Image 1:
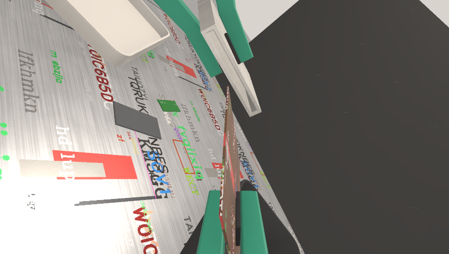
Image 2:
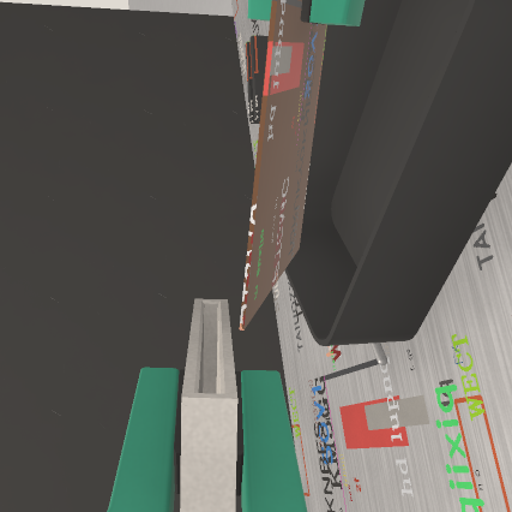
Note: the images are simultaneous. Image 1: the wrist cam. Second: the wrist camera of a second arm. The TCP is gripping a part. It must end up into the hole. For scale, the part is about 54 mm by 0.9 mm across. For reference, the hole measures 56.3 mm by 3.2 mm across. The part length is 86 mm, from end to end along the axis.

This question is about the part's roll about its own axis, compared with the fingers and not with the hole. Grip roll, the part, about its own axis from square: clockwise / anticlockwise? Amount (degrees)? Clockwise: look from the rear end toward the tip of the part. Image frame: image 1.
8° anticlockwise
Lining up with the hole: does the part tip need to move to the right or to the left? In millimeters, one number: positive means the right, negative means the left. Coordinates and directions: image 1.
6.7
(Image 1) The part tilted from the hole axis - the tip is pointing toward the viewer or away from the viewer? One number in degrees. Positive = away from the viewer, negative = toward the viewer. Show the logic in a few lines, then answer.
If it were straight, the part would be seen about 43° from end-on
It's seen about 34° from end-on
Its rear end leans 43 - 34 = 9° toward the viewer, so its tip points away from the viewer
Final answer: 9
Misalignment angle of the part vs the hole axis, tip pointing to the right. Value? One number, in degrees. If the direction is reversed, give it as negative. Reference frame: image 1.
6
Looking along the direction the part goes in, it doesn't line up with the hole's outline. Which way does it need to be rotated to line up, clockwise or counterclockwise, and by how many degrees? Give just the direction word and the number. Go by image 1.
counterclockwise 18
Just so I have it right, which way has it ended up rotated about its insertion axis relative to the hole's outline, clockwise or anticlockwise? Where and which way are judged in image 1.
Clockwise
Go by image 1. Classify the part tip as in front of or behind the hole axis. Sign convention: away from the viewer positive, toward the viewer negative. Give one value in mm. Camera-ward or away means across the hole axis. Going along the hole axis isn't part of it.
31.2
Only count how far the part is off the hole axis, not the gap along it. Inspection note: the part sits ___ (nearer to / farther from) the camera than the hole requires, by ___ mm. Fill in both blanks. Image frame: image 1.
Farther from, 31.2 mm
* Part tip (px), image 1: (233, 126)
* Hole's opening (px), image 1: (234, 77)
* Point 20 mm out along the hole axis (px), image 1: (240, 99)
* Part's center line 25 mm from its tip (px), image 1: (233, 153)
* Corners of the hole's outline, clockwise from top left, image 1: (207, 33), (213, 30), (256, 110), (251, 113)
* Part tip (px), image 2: (274, 283)
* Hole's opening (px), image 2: (210, 335)
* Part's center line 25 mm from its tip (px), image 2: (286, 176)
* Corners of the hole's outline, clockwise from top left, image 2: (204, 301), (218, 301), (220, 392), (198, 391)
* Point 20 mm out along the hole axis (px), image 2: (212, 228)
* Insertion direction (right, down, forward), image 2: [-0.01, 0.99, 0.10]
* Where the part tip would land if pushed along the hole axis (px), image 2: (273, 302)
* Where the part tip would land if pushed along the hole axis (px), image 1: (232, 121)
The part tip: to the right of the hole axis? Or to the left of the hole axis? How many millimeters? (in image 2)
12.8 mm right
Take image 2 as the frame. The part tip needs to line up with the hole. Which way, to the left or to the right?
Left
